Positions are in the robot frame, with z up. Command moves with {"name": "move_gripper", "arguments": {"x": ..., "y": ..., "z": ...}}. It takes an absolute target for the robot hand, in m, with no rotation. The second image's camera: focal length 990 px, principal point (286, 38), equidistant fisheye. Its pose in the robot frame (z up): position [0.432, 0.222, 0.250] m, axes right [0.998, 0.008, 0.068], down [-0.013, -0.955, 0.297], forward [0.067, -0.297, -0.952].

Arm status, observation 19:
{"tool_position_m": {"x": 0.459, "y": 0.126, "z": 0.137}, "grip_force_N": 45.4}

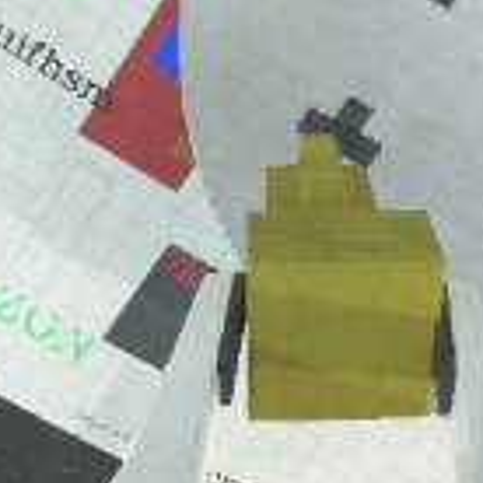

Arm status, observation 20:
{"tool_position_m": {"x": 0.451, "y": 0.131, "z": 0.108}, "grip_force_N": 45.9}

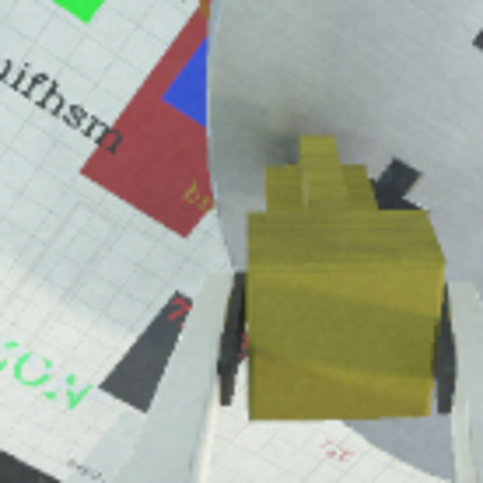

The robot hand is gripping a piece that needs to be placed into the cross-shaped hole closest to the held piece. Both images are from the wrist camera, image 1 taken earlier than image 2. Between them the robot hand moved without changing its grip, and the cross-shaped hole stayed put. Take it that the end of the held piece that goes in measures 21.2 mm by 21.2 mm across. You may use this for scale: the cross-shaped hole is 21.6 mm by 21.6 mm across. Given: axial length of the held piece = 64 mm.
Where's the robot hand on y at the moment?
0.131 m

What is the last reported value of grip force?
45.9 N
